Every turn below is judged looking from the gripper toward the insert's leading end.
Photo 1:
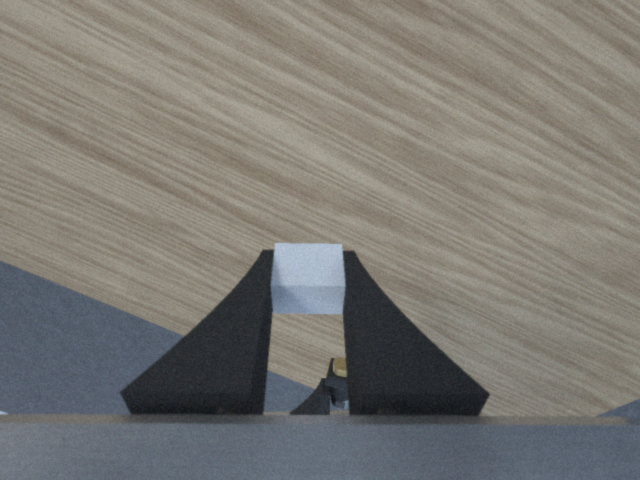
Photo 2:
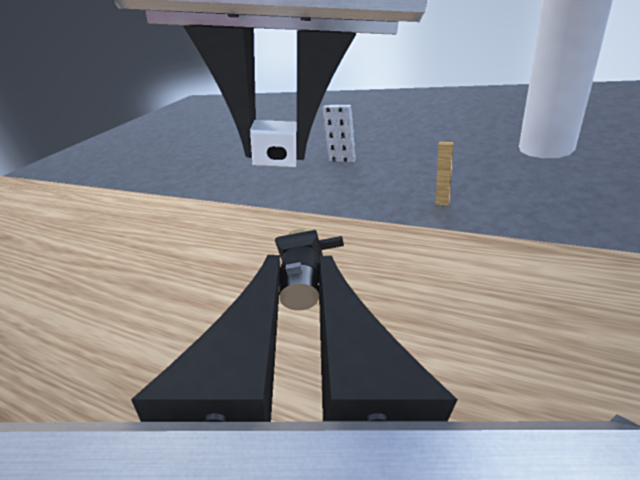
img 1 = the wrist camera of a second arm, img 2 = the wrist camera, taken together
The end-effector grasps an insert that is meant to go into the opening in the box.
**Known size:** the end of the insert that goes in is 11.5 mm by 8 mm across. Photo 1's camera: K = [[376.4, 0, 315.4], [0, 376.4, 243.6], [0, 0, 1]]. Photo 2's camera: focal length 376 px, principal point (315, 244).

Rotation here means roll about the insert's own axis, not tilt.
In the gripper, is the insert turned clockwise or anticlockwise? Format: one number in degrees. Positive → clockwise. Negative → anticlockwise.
-14.4
